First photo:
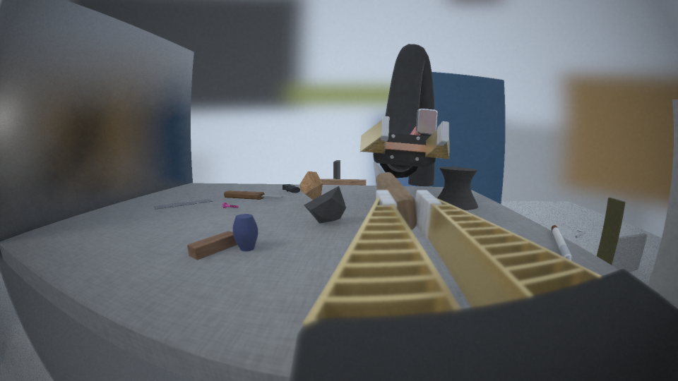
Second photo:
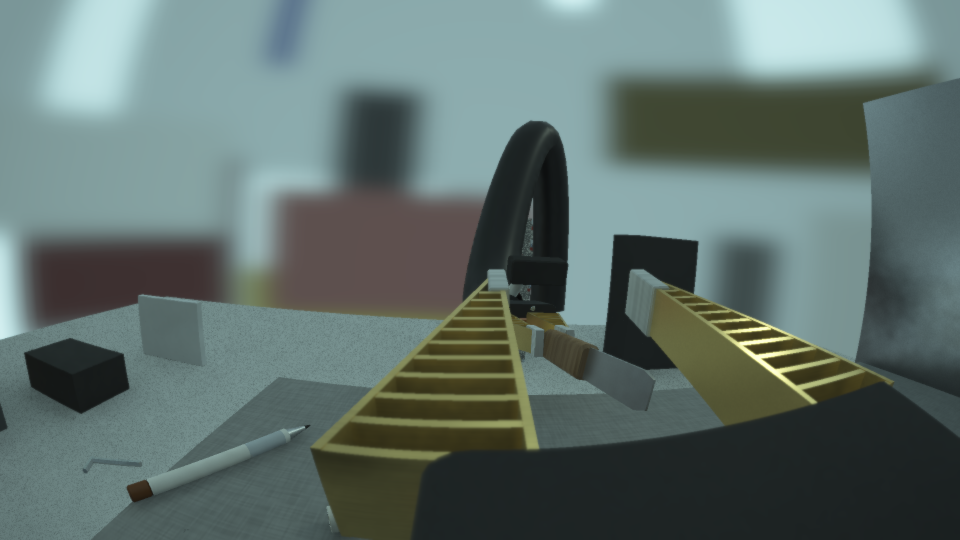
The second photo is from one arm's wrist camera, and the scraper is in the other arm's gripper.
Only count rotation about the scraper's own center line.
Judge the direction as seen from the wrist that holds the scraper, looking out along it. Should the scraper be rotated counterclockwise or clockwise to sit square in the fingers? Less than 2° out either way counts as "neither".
Clockwise
